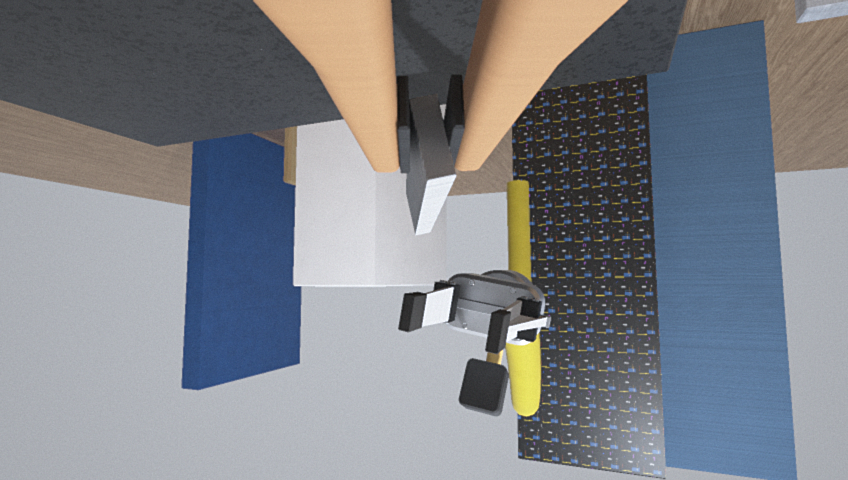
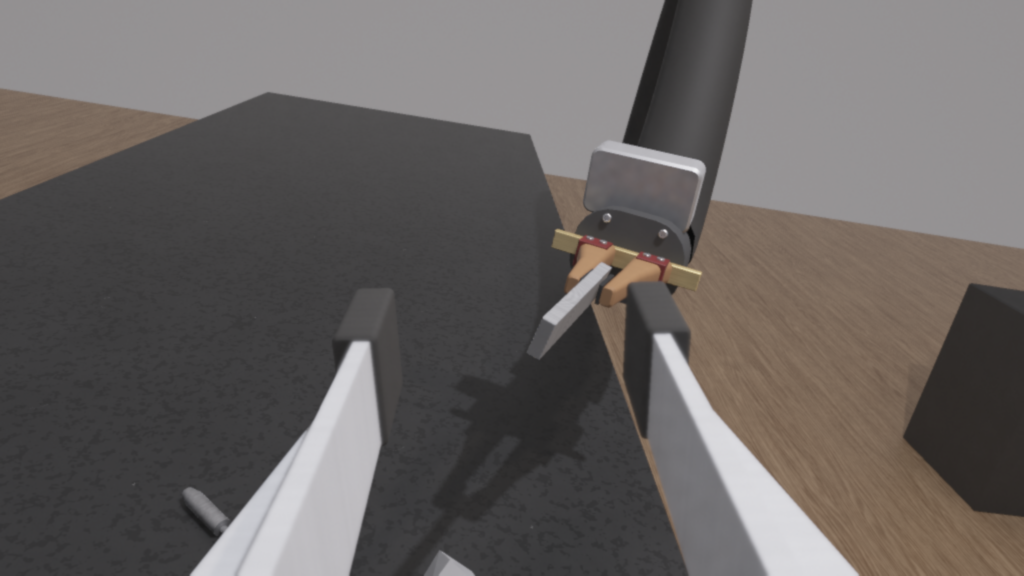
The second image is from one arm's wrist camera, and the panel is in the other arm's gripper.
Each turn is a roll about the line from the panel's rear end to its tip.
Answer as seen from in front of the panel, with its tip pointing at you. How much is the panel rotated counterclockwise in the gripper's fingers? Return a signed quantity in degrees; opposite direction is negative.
-11

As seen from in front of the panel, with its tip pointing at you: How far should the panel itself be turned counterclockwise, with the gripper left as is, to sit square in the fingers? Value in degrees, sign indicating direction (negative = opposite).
11
